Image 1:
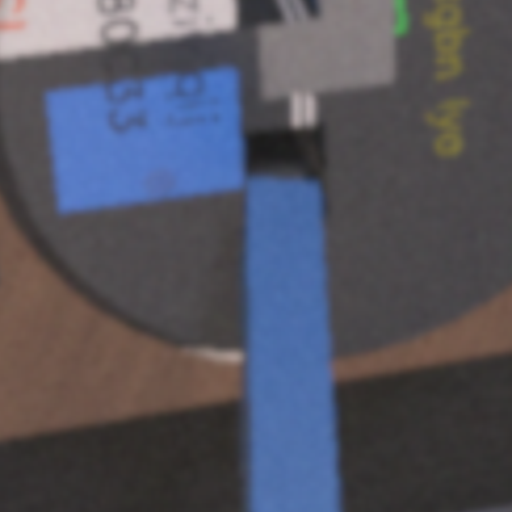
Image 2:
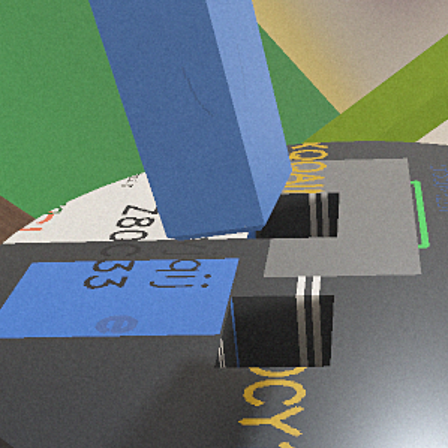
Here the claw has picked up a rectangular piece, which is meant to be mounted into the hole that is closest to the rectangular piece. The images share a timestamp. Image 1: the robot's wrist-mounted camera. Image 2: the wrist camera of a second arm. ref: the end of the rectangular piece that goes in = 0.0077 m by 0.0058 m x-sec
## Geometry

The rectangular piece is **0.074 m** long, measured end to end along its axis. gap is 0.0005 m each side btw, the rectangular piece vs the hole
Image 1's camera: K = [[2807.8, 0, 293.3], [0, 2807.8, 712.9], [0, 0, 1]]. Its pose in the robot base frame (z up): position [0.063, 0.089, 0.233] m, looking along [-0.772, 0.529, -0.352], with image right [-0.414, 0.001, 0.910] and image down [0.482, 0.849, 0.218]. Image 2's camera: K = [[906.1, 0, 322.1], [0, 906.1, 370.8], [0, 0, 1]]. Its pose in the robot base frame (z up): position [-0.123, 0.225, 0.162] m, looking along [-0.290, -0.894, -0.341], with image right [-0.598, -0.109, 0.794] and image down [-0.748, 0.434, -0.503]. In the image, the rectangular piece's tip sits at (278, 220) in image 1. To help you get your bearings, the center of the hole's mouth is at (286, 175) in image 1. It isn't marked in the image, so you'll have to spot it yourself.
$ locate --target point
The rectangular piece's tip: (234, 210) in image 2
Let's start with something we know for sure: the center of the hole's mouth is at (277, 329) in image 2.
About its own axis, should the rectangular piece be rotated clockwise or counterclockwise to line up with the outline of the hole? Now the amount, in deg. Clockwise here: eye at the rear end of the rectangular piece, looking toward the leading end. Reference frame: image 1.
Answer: Counterclockwise, 8 degrees
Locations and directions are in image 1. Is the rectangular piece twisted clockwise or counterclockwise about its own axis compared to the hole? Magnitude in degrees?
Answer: Clockwise, 8 degrees
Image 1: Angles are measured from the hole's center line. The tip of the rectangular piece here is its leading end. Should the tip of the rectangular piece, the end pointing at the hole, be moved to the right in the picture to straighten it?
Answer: No
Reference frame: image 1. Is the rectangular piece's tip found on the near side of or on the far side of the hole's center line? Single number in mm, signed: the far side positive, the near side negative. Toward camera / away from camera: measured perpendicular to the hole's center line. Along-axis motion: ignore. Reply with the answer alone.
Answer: -1.1
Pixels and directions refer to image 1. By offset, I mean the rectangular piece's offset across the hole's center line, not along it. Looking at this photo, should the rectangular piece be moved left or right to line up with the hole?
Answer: It should be moved right.
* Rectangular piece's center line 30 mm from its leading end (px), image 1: (286, 430)
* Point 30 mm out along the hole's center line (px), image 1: (362, 369)
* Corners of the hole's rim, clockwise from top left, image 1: (242, 133), (324, 122), (328, 217), (248, 228)
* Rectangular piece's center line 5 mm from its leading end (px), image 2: (211, 127)
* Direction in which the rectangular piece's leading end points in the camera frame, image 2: [0.21, 0.82, 0.53]
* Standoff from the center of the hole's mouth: 7.8 mm
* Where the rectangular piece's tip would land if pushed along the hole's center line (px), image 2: (246, 325)
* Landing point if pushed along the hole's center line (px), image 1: (261, 173)
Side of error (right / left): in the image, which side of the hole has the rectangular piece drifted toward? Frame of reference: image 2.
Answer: Left
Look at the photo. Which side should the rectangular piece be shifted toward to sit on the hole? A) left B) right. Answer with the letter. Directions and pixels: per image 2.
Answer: B
